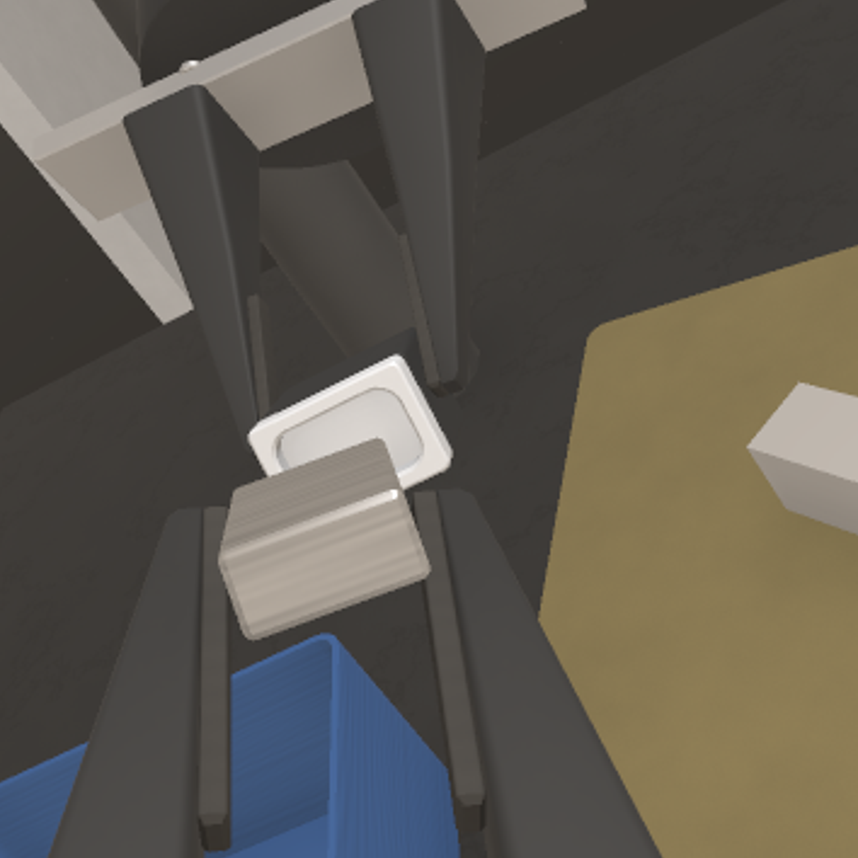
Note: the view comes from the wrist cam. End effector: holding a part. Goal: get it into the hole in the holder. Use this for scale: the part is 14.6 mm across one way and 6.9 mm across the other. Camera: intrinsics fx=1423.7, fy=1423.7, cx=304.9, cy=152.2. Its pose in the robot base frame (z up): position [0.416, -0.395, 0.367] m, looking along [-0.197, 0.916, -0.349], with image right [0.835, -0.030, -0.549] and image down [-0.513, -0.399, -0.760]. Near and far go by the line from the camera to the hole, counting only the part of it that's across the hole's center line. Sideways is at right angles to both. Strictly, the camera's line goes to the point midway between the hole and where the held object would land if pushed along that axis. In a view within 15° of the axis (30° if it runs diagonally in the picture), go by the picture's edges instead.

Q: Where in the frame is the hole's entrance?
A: (347,450)
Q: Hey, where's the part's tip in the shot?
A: (319,498)
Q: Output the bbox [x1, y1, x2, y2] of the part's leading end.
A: [239, 442, 399, 553]
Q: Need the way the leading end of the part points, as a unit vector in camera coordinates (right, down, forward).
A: [0.00, 0.04, 1.00]
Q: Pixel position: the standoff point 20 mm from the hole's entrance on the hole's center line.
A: (321,495)
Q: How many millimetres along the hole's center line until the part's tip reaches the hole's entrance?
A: 66.8 mm
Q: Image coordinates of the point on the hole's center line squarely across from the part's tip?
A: (231,649)
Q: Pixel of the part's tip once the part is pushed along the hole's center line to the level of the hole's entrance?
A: (406,347)
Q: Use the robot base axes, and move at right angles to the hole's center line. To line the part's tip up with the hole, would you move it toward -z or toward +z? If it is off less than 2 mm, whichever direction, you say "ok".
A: -z
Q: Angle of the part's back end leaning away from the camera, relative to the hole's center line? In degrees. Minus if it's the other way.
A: -11
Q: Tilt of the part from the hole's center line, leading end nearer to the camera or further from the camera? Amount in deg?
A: Further, 11°
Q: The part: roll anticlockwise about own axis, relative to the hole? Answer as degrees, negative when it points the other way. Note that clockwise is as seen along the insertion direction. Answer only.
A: -8
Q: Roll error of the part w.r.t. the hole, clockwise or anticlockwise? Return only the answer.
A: Clockwise
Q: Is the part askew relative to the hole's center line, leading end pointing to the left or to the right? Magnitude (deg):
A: Left, 7°
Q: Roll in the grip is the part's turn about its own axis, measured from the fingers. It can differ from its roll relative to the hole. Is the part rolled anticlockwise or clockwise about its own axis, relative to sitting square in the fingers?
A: Anticlockwise
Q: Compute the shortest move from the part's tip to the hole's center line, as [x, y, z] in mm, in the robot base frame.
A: [-14.7, -3.2, -7.6]
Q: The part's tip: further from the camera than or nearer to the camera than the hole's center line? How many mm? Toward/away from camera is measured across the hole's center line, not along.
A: Nearer, 16.9 mm
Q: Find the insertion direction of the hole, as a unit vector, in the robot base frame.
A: [0.00, 0.92, -0.39]
